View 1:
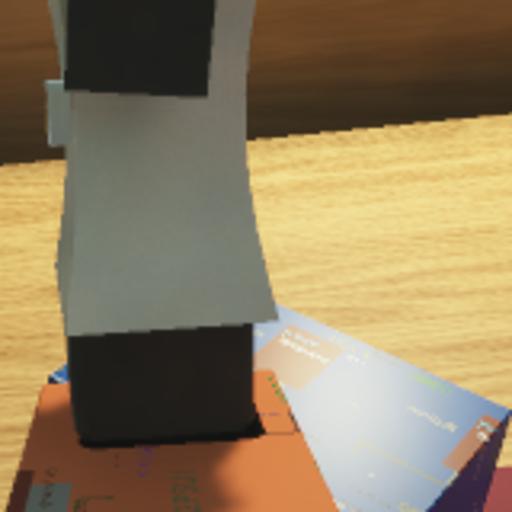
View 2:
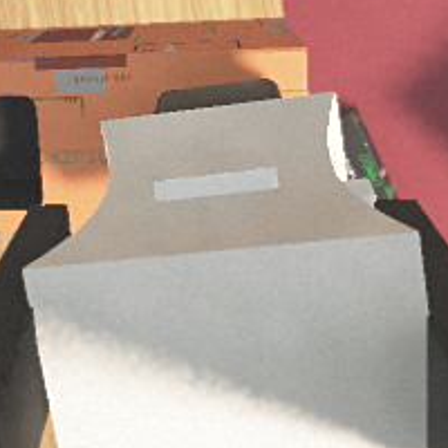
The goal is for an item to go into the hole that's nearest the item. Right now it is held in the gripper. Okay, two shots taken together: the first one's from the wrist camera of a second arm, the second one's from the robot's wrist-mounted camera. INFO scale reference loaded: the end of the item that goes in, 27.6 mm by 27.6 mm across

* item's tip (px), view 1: (155, 406)
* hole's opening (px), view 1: (168, 412)
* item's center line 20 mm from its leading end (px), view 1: (151, 287)
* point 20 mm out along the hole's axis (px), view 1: (160, 292)
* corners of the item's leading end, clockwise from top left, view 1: (71, 385), (219, 375), (253, 430), (80, 442)
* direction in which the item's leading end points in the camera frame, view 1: [0.06, 0.96, 0.26]
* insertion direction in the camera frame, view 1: [0.09, 0.97, 0.24]
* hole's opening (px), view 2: (220, 148)
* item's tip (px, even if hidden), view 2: (224, 141)
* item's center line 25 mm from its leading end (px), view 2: (226, 188)
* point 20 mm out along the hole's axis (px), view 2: (222, 182)
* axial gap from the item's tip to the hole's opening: 1 mm
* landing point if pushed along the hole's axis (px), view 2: (224, 140)
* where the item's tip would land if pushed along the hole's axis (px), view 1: (155, 411)

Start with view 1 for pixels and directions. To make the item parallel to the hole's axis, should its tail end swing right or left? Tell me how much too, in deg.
2° left

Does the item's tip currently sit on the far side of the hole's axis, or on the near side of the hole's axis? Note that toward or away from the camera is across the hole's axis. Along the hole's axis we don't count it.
far side

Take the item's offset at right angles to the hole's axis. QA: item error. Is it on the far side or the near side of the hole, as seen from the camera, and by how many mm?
Far side, 1 mm

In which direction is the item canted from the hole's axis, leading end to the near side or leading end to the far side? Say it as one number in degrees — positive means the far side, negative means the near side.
+1

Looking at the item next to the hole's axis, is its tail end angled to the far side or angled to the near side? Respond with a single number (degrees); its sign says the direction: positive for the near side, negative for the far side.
+1

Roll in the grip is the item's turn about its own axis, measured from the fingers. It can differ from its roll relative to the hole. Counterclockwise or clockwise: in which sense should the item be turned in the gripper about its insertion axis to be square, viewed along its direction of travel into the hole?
Clockwise

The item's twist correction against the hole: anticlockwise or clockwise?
The twist correction is clockwise.

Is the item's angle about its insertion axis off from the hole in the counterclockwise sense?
Yes.
